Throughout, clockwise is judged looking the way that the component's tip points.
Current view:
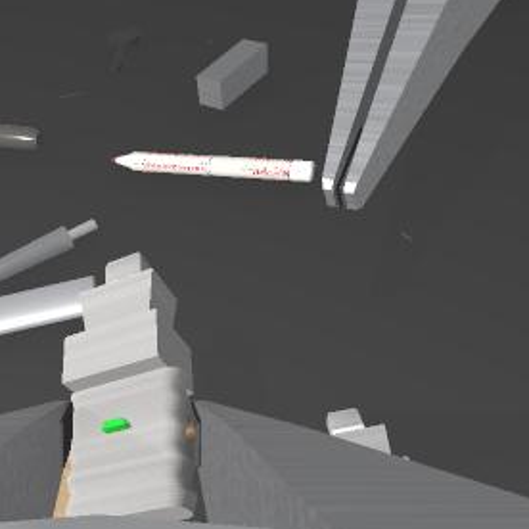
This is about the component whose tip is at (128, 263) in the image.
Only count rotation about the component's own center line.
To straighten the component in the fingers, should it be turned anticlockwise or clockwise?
clockwise
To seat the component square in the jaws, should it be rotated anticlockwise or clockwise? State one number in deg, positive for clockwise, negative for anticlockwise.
28
